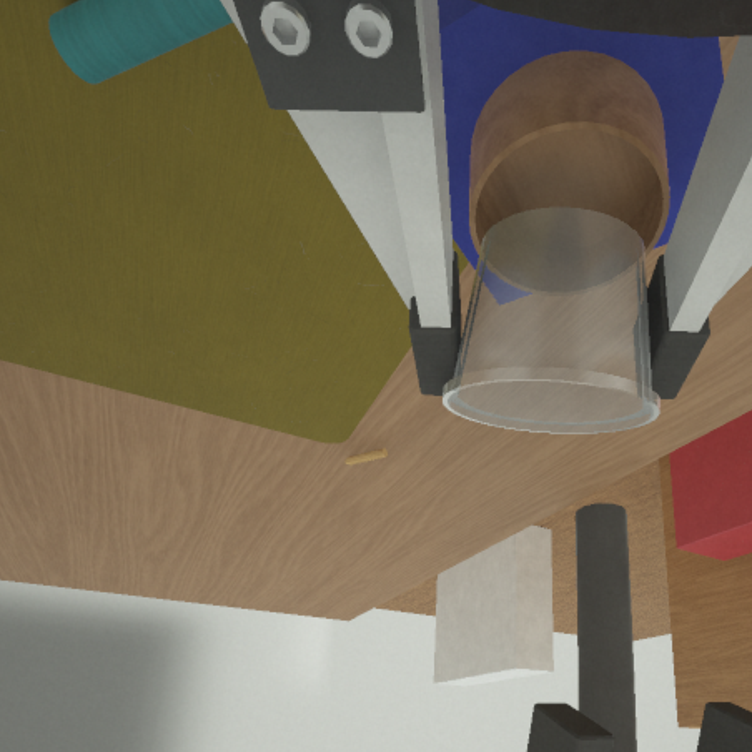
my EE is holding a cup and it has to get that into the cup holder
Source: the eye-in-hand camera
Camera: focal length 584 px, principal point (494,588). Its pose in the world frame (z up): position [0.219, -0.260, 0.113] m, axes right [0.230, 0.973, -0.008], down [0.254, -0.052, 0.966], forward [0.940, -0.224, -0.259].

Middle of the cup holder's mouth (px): (567,223)
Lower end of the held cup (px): (561,254)
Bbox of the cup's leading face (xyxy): [481, 207, 644, 290]
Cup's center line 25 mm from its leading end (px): (551,386)
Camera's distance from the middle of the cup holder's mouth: 14.2 cm
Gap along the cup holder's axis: 11.7 mm
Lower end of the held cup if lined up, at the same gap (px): (568,270)
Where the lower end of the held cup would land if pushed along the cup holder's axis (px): (560,206)
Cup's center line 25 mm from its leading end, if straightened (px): (564,367)
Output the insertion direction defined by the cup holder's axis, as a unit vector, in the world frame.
[0.00, 0.00, -1.00]
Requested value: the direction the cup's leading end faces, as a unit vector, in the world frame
[-0.30, 0.14, -0.94]
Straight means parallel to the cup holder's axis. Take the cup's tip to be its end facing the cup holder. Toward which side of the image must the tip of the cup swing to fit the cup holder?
Left
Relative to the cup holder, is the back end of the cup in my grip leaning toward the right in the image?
No
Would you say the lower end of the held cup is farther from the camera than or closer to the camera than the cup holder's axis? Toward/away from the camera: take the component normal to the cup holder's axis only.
Closer
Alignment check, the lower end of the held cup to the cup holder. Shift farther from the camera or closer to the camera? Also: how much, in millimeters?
Farther, 4.1 mm
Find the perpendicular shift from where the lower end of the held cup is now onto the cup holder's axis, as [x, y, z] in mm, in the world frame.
[4.2, 0.9, 0.0]
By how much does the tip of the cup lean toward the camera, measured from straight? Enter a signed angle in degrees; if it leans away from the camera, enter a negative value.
18°
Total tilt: 19 deg
